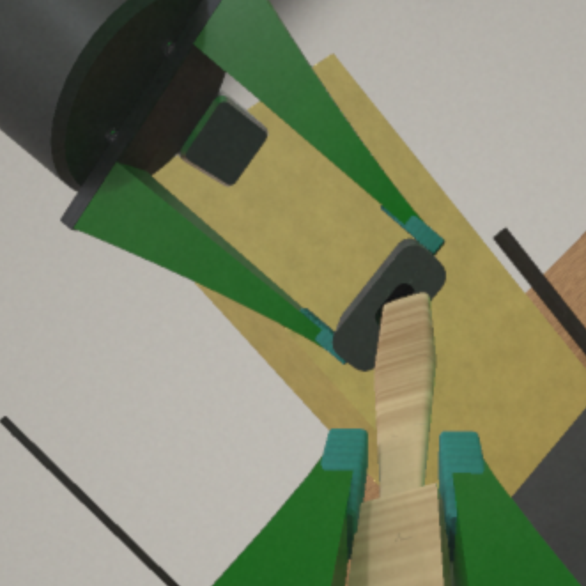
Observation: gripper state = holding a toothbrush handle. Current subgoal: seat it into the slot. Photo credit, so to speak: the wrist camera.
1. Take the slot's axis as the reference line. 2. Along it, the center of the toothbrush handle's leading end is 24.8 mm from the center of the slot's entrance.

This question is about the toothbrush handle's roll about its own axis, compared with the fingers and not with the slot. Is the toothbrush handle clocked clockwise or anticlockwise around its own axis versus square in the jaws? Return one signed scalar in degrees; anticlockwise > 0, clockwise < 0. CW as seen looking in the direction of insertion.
19

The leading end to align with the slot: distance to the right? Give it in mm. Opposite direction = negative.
-2.9

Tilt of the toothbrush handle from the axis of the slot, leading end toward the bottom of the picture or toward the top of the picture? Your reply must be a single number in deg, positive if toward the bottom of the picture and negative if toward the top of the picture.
-6

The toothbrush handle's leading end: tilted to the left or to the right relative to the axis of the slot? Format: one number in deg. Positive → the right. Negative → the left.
2

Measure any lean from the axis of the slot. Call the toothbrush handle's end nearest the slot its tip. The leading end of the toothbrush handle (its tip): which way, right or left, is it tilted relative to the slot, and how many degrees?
Right, 2°

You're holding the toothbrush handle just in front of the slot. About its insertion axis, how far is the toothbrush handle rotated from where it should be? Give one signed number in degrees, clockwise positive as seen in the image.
+33°

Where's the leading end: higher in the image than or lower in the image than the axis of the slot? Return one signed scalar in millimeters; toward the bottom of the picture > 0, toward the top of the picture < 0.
-5.0

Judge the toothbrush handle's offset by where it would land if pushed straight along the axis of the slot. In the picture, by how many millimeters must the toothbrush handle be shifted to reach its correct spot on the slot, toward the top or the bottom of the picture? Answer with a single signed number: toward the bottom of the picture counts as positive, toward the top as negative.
+5.0 mm

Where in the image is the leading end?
(406, 301)

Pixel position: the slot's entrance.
(395, 305)

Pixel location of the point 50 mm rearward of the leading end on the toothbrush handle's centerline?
(405, 361)

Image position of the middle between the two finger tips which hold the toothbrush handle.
(403, 450)

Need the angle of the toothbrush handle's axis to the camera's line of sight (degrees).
14°

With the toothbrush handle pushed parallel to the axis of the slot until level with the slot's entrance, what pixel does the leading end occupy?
(404, 290)

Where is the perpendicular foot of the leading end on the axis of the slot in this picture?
(396, 319)
